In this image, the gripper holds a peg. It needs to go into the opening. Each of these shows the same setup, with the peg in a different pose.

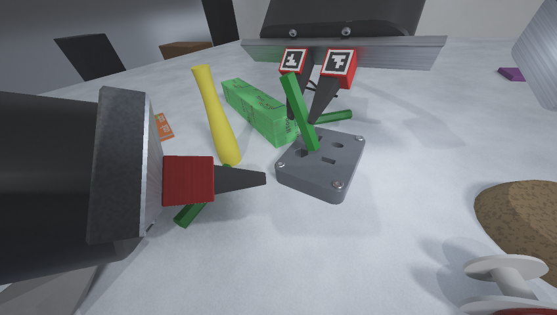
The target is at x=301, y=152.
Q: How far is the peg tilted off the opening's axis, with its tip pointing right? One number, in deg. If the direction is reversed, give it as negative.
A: +19
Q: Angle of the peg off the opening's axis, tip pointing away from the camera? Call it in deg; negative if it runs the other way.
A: -6
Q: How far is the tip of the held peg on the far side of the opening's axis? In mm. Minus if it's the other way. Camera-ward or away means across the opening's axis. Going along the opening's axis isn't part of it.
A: -4

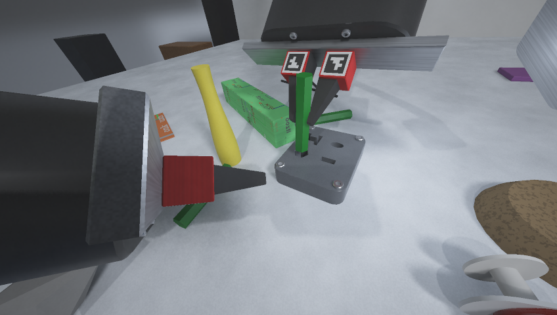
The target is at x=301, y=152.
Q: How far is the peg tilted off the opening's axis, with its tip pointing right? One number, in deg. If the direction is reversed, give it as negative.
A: -2
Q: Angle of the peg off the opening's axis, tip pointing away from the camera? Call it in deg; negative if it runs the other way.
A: +1
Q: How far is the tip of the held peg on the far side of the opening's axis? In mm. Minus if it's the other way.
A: -2

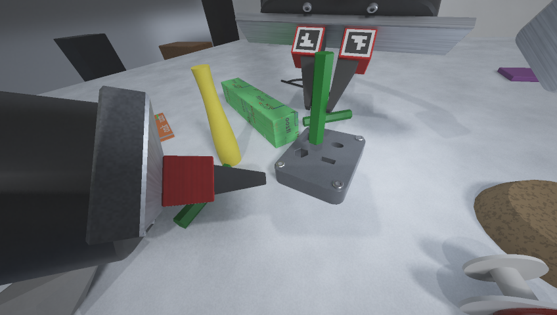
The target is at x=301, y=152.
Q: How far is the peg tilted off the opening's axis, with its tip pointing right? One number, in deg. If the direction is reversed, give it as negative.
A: -2
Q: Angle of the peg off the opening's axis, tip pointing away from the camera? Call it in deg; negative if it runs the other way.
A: -2
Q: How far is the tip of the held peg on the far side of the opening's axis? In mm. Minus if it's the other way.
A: -7

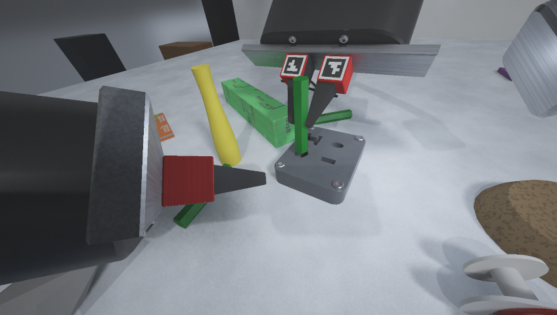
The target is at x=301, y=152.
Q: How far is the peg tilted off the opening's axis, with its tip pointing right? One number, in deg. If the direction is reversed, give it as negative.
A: 0
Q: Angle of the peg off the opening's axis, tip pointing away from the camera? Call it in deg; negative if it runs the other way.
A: 0
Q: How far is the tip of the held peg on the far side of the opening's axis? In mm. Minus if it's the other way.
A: 0

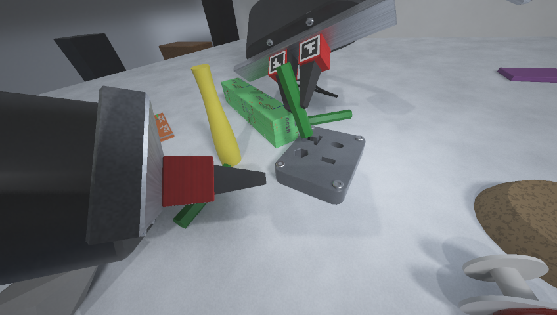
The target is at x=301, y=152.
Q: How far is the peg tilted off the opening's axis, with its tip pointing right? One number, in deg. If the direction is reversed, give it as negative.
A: +18
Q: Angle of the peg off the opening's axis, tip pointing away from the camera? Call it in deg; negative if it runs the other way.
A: -8
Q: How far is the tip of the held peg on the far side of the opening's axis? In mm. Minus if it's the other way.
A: +10

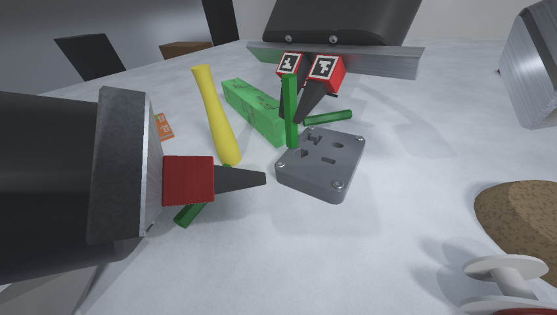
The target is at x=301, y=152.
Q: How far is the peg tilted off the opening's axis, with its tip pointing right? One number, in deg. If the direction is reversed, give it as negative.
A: 0
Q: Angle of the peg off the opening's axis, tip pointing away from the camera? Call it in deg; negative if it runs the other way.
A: 0
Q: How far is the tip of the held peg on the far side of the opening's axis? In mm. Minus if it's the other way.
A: +7

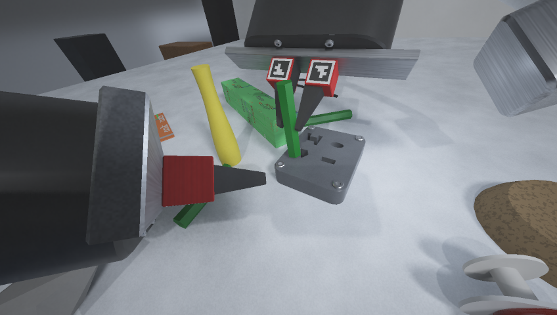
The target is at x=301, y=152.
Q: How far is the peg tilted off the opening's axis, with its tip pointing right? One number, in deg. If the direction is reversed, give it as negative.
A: +5
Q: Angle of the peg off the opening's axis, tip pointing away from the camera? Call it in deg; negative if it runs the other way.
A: -3
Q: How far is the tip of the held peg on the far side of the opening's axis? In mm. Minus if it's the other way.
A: -4
